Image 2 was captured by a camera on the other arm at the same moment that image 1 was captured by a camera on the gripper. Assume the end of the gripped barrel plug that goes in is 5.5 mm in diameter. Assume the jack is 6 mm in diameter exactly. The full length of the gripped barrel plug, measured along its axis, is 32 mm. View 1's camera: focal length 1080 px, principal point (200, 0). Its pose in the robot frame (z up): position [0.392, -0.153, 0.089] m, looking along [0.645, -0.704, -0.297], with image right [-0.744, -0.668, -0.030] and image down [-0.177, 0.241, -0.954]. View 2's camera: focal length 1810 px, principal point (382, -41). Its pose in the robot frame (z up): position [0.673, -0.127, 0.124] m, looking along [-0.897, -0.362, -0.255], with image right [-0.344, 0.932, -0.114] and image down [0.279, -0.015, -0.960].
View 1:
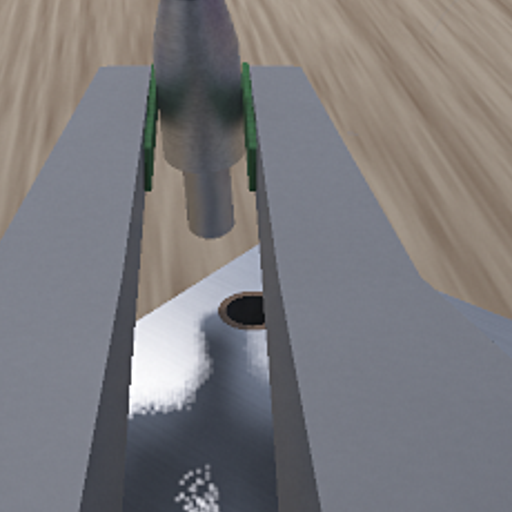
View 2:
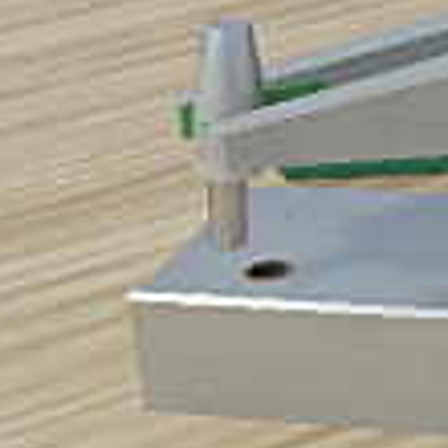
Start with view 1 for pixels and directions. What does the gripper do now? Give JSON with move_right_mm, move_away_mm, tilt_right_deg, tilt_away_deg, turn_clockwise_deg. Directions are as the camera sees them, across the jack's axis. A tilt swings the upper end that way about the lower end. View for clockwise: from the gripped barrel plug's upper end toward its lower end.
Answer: {"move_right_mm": 4.5, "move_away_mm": -6.0, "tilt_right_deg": 3, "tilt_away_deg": 7, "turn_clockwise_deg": 0}
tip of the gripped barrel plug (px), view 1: (211, 229)
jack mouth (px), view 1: (252, 310)
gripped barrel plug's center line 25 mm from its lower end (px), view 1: (194, 40)
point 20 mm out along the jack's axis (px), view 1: (249, 151)
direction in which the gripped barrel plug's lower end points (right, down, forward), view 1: [0.08, 0.91, 0.41]
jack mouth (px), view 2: (267, 270)
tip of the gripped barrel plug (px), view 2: (229, 245)
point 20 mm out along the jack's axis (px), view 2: (248, 138)
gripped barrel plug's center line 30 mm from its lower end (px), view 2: (228, 35)
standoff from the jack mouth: 7 mm
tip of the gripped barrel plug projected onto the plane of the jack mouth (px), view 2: (236, 292)
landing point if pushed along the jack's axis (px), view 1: (213, 282)
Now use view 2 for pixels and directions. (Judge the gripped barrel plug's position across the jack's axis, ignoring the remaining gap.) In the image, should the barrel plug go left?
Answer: No
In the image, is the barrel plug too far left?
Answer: Yes
